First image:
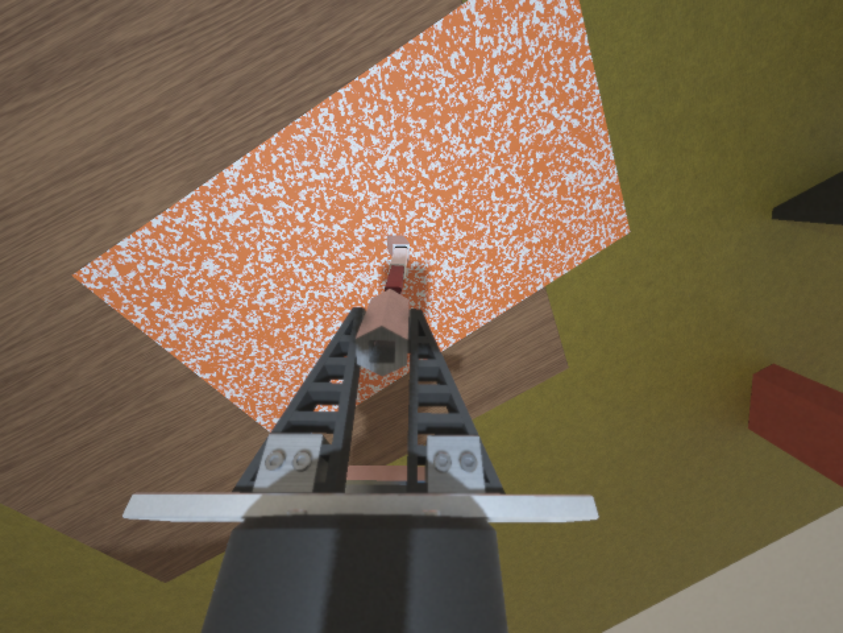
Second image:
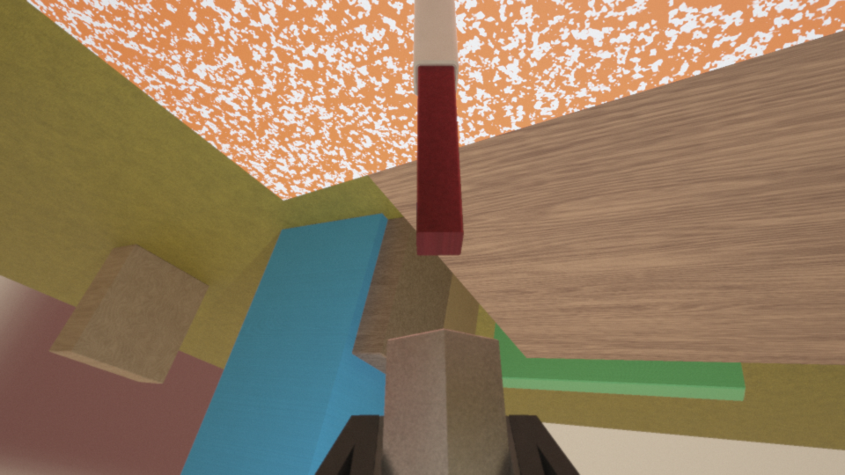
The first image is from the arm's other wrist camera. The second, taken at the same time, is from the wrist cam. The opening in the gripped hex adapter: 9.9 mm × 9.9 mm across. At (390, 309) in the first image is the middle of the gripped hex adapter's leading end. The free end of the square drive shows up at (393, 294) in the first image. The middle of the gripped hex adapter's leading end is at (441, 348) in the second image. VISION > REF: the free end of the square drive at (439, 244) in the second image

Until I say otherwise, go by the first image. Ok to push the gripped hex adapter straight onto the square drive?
Yes. It's lined up and straight, so push it straight on.
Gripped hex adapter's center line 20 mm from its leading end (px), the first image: (386, 326)
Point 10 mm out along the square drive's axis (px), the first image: (391, 301)
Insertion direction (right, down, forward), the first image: [-0.02, -0.40, 0.92]
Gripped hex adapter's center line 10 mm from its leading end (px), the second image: (443, 406)
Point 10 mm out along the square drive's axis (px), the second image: (440, 288)
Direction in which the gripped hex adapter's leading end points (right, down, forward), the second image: [0.00, -0.85, 0.52]
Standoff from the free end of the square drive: 22.1 mm
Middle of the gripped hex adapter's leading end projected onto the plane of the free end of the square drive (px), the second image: (439, 244)
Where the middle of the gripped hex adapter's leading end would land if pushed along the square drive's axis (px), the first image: (393, 294)
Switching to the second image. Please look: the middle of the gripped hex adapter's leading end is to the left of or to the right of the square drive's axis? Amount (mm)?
0.0 mm
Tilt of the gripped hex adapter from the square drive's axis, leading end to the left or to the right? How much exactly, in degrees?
0.0°
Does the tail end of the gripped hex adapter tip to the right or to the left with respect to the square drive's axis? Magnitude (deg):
0.0°
